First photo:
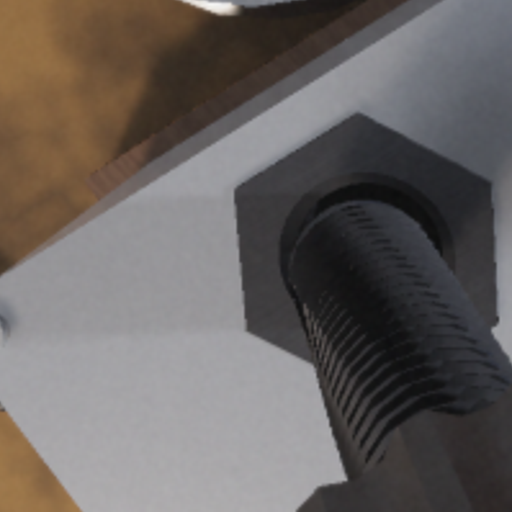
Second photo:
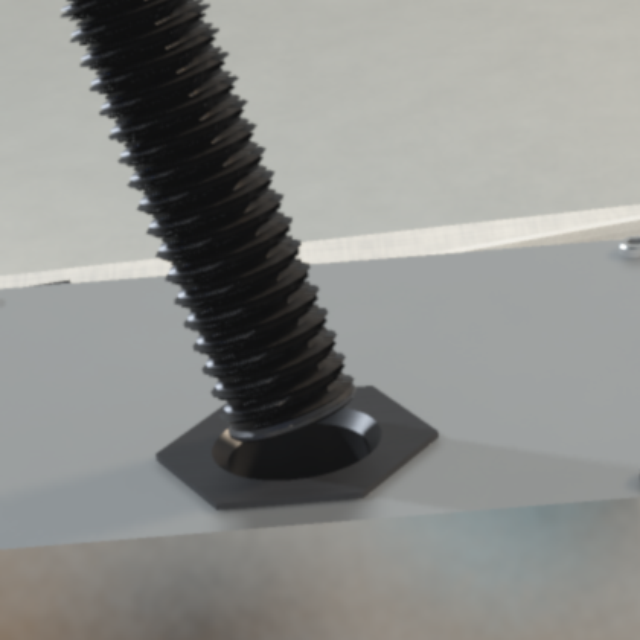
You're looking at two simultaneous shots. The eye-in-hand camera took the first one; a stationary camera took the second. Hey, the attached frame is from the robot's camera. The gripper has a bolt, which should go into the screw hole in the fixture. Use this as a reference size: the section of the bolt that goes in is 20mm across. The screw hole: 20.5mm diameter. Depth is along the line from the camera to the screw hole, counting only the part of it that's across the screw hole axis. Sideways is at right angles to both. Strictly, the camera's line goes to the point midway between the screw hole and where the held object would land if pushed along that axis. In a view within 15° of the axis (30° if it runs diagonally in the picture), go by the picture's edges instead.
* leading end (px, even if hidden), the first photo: (360, 266)
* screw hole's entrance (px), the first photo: (367, 258)
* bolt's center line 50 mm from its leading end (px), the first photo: (422, 400)
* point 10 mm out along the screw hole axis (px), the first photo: (354, 279)
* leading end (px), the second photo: (294, 416)
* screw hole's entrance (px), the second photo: (297, 442)
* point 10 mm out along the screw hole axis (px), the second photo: (288, 379)
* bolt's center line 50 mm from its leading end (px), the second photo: (166, 89)
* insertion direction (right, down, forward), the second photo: [0.06, 0.89, 0.45]
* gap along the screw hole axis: 4 mm
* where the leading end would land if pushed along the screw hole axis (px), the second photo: (298, 442)
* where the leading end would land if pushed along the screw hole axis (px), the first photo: (365, 257)

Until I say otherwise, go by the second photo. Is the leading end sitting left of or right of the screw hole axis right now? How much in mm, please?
0 mm

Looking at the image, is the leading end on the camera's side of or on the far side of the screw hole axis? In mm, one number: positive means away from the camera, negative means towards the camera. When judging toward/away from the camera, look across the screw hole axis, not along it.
0

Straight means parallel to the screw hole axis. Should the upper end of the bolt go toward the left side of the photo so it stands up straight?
No

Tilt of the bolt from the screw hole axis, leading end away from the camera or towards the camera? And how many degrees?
towards, 11 degrees

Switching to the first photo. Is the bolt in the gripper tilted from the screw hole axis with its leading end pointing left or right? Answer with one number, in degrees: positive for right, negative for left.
-15

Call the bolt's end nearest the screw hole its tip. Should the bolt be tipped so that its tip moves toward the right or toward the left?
Its tip should move toward the right.
